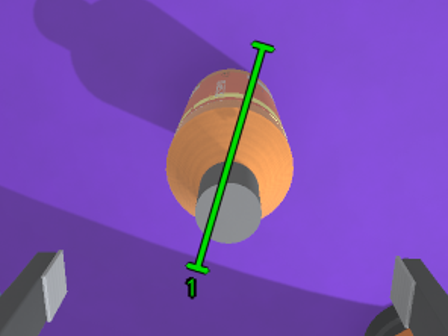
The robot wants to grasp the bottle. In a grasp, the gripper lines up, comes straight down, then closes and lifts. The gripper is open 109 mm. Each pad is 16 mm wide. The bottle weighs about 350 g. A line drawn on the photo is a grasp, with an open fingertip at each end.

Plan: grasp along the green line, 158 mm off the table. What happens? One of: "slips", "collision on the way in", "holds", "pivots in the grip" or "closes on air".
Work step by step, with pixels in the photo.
Open fingertips: (197, 268) and (263, 46)
Way in: clear.
The fingers overlap it by 20 mm from their tips.
Width at the pads: 29 mm
Once gripped, the pads press on it head-on.
Weight: about 350 g
Center of mass: (230, 140), 5 mm horizontally from the middle of where it's gripped
The pads can hold that.
Answer: holds
